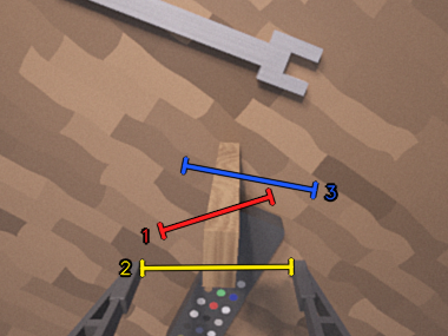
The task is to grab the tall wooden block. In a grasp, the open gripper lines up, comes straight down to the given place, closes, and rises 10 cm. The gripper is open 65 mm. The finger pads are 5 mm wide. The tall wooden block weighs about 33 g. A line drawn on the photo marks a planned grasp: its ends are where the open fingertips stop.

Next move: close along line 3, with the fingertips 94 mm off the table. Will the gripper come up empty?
Yes.
